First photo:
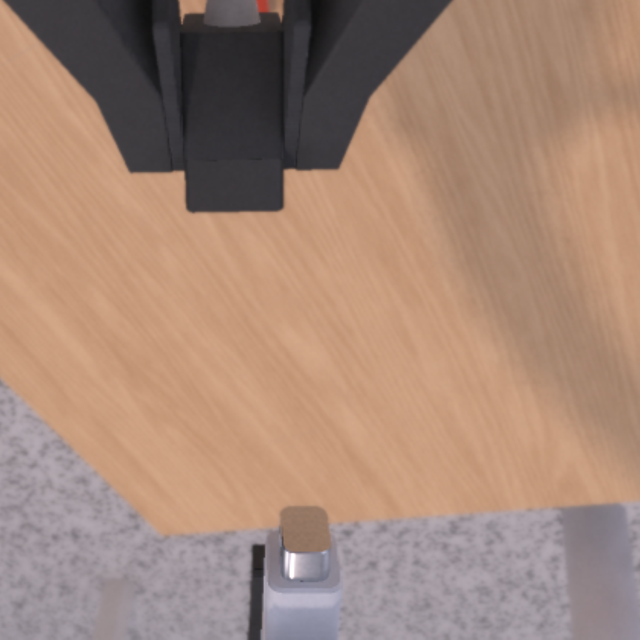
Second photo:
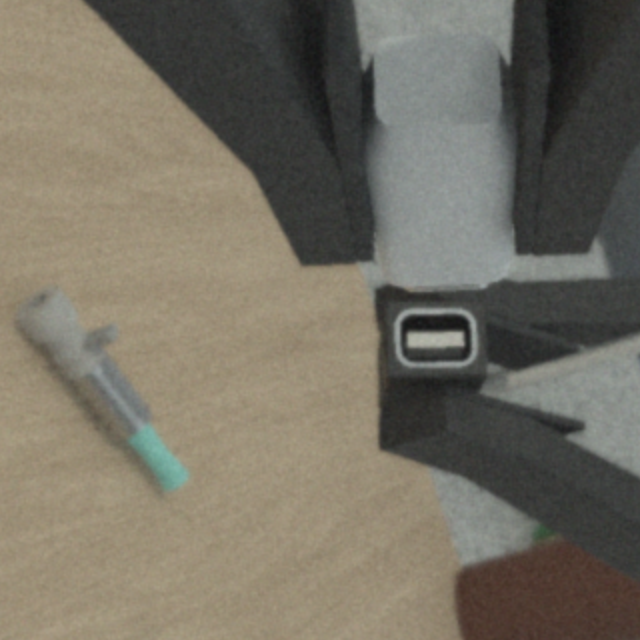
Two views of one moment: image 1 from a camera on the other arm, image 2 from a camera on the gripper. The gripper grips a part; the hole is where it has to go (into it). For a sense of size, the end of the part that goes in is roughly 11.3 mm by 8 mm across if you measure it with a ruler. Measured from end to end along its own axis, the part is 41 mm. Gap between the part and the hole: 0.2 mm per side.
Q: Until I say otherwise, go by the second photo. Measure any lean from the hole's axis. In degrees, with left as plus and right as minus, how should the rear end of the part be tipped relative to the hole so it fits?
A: -7°
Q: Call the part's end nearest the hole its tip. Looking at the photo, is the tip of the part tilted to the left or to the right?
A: To the right.
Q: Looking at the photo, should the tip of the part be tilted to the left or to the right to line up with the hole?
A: To the left.
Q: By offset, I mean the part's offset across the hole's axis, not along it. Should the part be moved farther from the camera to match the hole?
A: Yes
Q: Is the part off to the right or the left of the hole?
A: It's off to the left.
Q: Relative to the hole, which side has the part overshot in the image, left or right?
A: Left
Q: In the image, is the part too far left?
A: Yes
